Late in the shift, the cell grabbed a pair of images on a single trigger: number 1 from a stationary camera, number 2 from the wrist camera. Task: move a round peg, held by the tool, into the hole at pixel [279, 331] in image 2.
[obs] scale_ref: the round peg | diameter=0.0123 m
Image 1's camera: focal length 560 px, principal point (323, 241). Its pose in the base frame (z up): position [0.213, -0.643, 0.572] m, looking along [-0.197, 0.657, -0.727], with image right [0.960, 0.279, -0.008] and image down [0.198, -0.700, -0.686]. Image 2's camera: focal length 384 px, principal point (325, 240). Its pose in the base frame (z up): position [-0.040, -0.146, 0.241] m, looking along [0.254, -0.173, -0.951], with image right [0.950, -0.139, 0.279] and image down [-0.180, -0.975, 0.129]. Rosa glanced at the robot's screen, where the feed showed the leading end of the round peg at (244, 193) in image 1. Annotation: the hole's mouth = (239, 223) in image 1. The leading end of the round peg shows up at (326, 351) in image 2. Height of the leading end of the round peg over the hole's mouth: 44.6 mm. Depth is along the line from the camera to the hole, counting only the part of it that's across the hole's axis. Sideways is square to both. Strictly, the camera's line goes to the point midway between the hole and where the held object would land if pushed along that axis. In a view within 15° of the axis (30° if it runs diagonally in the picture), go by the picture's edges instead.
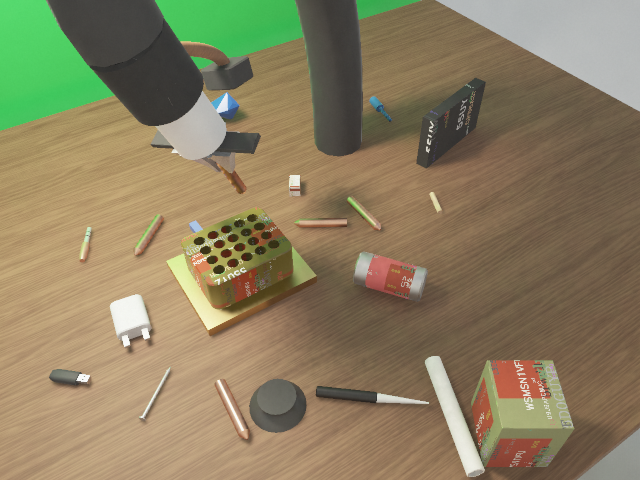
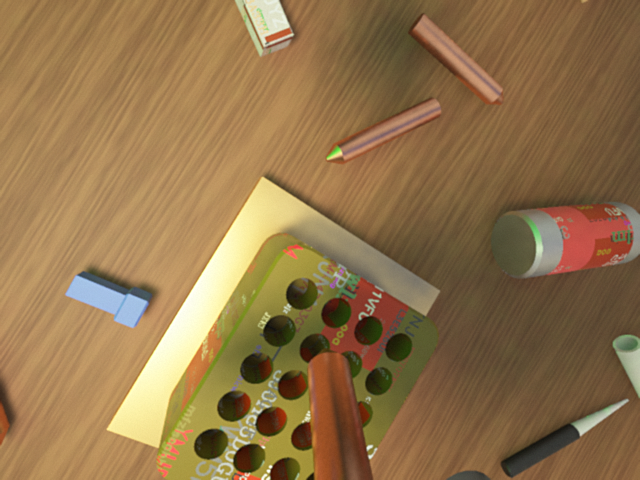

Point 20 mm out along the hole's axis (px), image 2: (288, 350)
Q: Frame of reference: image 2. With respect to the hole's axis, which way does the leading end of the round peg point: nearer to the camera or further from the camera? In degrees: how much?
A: Nearer, 12 degrees
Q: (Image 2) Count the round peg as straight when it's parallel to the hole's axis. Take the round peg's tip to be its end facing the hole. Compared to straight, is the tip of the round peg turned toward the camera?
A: Yes
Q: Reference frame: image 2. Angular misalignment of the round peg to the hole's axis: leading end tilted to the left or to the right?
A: Right
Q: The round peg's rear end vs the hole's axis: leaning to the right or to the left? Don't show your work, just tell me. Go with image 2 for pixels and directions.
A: Left
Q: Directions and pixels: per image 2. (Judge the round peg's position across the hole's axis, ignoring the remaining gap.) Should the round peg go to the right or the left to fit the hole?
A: It should go to the left.
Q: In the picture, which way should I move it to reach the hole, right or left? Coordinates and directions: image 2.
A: left
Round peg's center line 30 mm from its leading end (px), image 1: (233, 177)
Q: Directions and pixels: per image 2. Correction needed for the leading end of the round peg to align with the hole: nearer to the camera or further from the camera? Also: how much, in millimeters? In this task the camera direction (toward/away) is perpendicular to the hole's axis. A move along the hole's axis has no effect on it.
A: Further, 5.2 mm
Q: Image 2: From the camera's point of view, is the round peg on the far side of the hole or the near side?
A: The near side
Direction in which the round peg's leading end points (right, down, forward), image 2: [-0.09, -0.43, 0.90]
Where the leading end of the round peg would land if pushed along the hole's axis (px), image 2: (295, 307)
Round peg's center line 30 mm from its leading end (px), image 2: (338, 440)
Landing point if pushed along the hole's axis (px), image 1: (248, 220)
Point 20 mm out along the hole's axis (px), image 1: (237, 211)
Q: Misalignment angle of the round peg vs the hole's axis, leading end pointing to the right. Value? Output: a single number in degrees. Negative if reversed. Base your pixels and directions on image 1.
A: 19
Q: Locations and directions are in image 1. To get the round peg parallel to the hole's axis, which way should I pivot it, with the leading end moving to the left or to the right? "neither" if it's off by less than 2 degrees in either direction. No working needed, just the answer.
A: Left
